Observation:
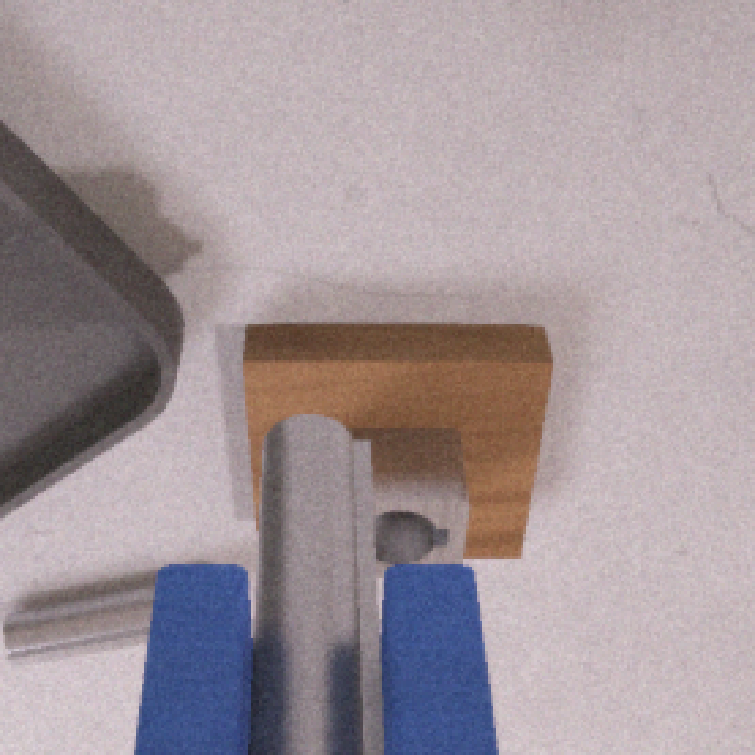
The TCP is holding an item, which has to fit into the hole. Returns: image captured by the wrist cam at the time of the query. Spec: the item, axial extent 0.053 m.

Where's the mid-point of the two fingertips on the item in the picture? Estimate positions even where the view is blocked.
(316, 640)
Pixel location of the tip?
(308, 448)
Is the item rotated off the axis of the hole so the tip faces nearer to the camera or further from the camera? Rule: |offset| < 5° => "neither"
neither
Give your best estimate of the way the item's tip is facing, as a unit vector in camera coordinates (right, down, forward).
[0.00, -0.78, 0.63]
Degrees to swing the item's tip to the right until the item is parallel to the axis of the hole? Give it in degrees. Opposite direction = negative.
+1
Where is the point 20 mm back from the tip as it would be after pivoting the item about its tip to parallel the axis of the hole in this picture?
(305, 561)
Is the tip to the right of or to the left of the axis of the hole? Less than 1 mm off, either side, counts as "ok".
left
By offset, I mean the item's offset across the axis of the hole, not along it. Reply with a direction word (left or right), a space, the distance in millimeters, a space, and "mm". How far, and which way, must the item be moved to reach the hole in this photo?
right 13.2 mm
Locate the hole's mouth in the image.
(398, 540)
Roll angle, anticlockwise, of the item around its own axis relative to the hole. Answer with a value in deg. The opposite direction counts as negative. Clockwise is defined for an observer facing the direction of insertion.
-1
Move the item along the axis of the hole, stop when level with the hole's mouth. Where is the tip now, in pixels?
(311, 348)
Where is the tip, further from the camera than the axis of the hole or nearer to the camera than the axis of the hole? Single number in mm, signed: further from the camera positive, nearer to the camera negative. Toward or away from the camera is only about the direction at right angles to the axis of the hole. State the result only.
-41.2
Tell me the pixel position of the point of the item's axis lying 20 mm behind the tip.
(307, 564)
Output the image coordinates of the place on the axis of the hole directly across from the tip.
(403, 642)
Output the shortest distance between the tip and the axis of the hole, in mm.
43.2
